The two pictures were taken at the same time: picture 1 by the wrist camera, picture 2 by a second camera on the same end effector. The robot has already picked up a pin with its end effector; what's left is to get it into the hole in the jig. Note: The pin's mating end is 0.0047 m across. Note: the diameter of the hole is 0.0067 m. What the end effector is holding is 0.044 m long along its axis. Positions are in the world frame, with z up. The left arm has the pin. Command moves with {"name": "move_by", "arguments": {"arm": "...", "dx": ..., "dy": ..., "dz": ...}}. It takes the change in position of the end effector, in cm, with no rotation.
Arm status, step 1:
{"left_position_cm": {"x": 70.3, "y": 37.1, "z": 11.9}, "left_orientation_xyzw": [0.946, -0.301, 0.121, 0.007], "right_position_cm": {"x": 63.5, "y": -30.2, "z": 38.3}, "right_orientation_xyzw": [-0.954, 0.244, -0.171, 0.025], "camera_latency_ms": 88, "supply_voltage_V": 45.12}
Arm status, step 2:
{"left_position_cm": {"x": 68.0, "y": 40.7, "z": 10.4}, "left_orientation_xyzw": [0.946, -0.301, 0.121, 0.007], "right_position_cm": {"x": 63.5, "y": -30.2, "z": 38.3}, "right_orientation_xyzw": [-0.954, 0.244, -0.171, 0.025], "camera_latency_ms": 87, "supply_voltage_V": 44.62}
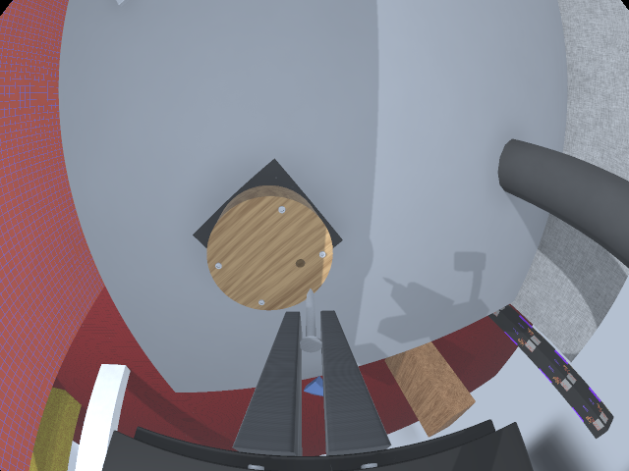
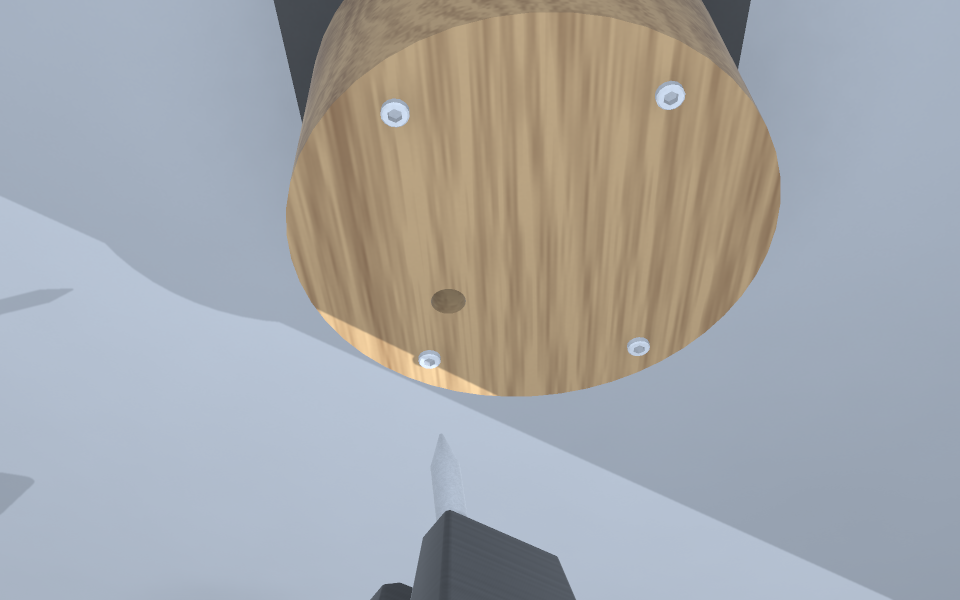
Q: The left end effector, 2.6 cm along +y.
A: {"name": "move_by", "arguments": {"arm": "left", "dx": 0.0, "dy": 2.6, "dz": 0.0}}
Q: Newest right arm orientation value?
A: [-0.954, 0.244, -0.171, 0.025]
